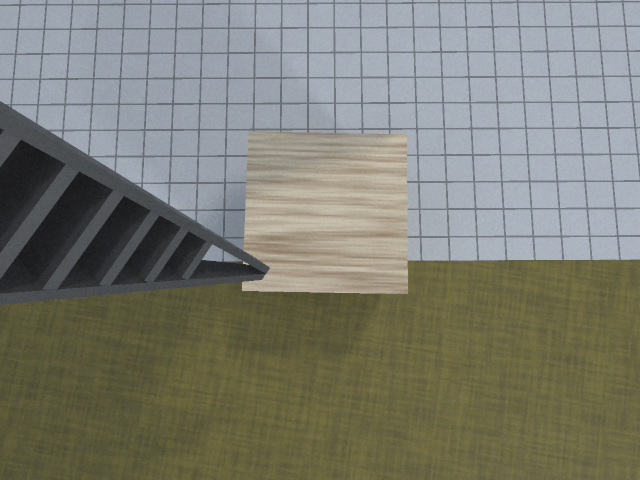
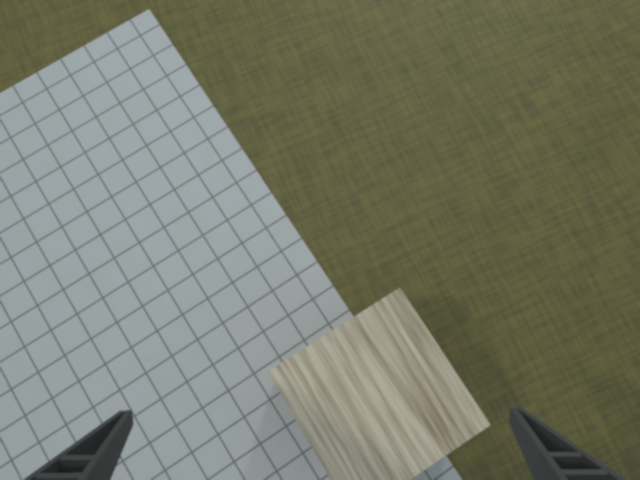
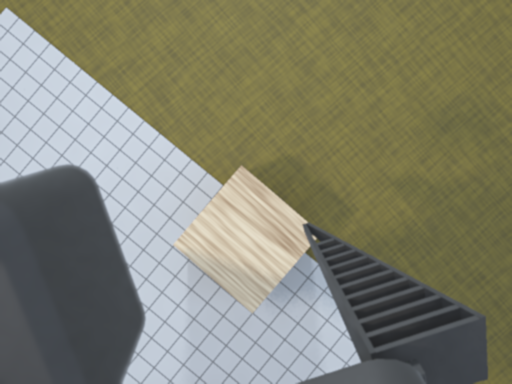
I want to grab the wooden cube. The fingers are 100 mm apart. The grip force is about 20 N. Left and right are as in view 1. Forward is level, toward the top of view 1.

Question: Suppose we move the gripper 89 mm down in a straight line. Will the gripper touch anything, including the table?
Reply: Yes.
